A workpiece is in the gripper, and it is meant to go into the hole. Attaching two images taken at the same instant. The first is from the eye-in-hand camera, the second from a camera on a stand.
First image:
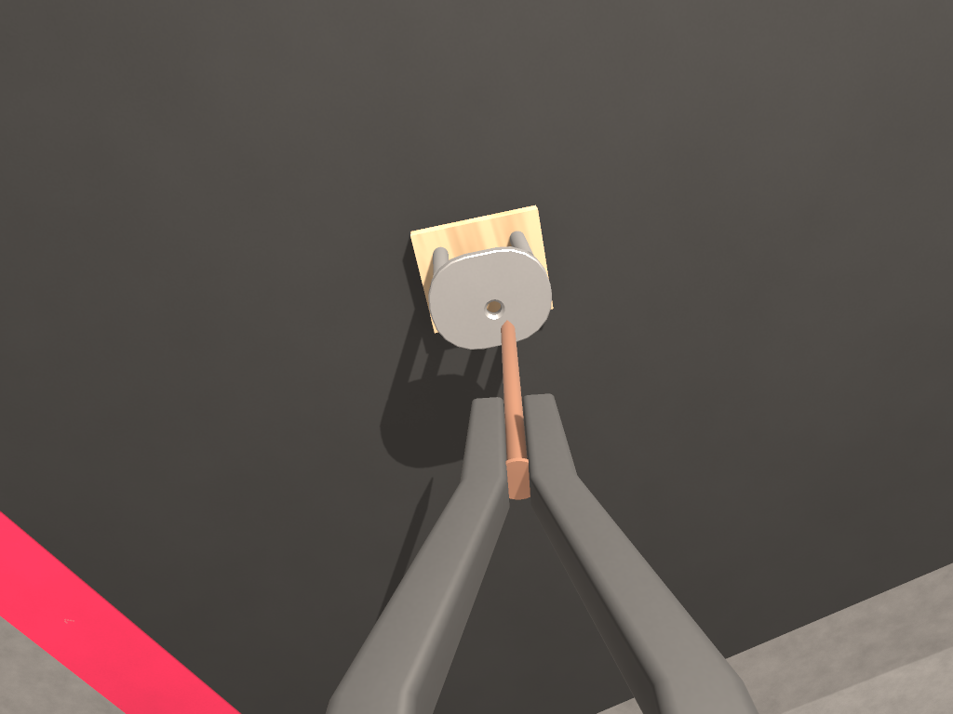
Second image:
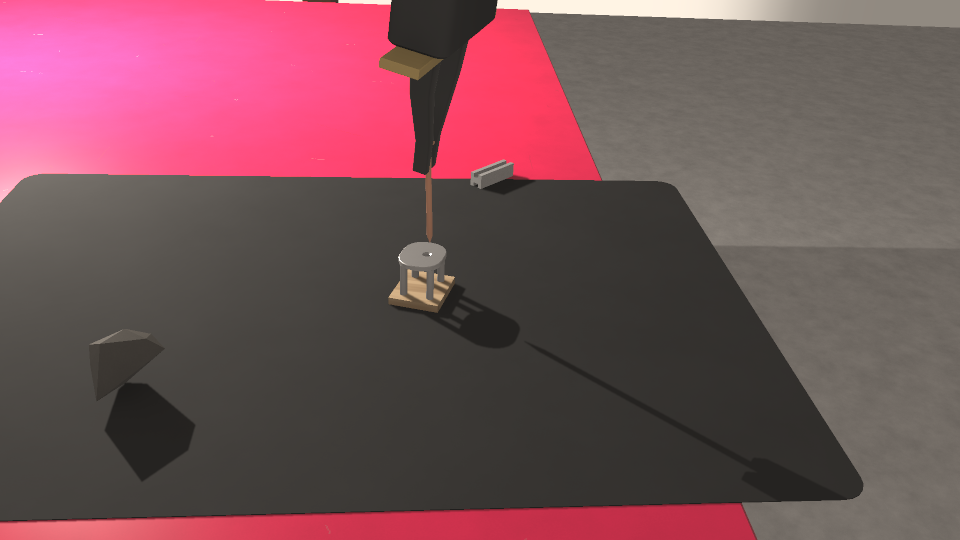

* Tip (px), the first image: (507, 321)
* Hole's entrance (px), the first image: (494, 309)
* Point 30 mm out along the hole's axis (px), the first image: (504, 353)
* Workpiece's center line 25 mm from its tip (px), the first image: (510, 360)
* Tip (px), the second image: (429, 242)
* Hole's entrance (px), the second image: (426, 254)
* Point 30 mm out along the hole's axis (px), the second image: (427, 214)
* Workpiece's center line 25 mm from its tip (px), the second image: (429, 209)
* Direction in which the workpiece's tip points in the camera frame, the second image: [-0.02, 0.83, 0.55]
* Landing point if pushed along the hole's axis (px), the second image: (429, 252)
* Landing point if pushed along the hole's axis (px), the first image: (504, 310)
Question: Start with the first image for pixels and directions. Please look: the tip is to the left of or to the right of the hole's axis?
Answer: Right
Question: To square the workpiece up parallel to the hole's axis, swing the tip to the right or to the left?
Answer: Left
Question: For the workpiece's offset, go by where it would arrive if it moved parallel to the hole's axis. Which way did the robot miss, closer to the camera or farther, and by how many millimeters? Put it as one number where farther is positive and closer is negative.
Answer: +1.2 mm
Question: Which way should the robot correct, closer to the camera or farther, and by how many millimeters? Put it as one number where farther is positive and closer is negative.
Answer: -1.2 mm
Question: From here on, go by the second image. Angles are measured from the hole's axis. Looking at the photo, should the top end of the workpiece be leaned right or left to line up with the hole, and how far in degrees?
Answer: Right, 2°
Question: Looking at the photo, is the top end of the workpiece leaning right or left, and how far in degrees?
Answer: Left, 2°
